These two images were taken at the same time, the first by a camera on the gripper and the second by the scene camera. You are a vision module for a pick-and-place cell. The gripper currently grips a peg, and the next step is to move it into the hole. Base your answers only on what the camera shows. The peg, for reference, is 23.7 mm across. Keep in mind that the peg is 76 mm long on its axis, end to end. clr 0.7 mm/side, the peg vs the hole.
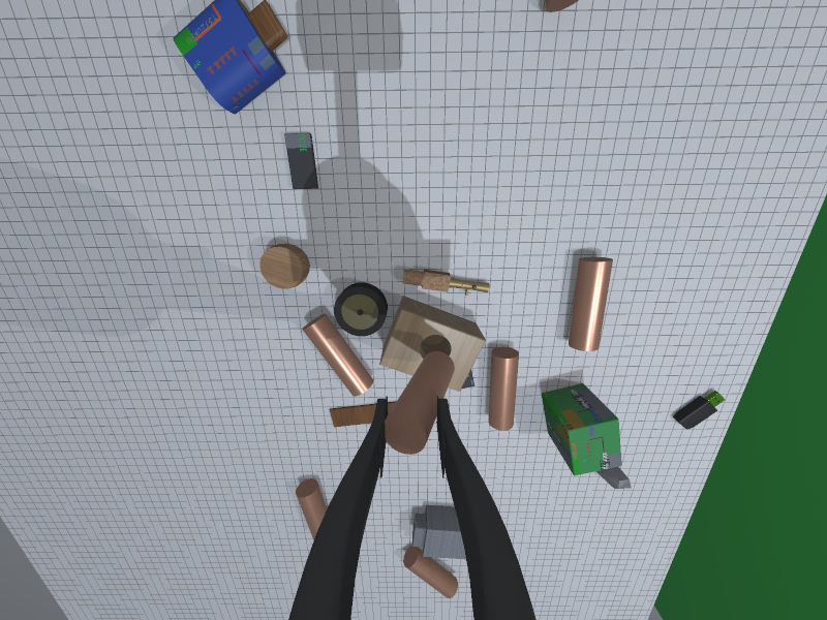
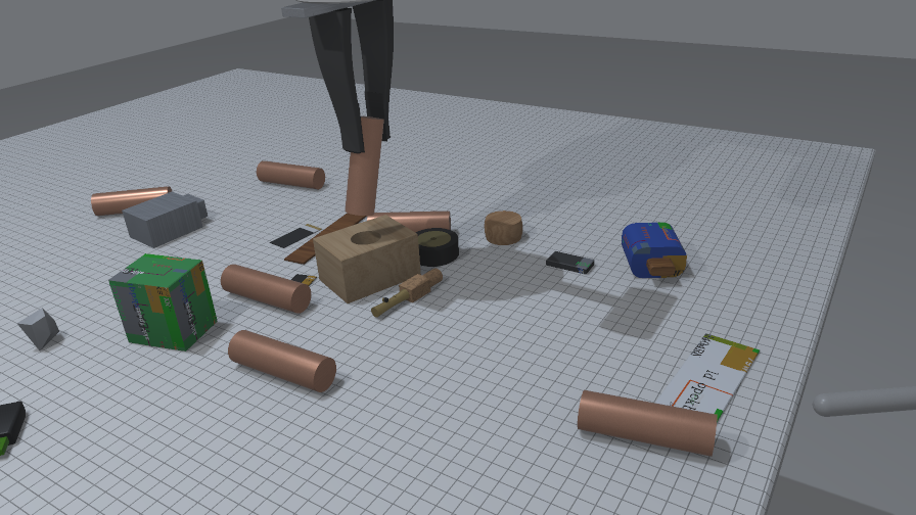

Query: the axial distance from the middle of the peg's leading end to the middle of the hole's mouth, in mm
22.5 mm
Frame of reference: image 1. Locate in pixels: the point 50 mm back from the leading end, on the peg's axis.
(418, 405)
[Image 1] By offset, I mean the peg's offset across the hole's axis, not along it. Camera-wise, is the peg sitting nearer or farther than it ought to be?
farther
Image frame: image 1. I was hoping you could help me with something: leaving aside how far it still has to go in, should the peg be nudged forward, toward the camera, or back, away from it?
forward
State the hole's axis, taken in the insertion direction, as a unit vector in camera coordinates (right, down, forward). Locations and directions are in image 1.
[0.00, -0.34, 0.94]
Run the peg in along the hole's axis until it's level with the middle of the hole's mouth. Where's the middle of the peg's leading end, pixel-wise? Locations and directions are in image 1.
(436, 352)
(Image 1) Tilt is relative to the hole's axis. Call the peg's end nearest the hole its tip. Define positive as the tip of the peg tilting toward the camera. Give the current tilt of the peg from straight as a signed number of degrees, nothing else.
-4
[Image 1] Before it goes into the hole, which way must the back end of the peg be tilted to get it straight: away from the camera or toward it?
The back end must be tilted 4° away from the camera.
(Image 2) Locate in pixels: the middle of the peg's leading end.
(359, 212)
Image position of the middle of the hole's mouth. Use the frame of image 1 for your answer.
(435, 349)
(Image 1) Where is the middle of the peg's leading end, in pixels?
(438, 366)
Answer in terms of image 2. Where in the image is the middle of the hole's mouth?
(365, 237)
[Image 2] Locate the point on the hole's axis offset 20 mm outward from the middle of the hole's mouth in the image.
(363, 215)
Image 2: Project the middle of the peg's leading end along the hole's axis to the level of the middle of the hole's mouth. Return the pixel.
(362, 237)
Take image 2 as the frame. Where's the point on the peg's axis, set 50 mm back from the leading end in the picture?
(365, 150)
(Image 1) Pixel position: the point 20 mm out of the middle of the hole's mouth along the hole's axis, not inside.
(437, 361)
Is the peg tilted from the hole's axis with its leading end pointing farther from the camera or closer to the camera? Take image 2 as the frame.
closer
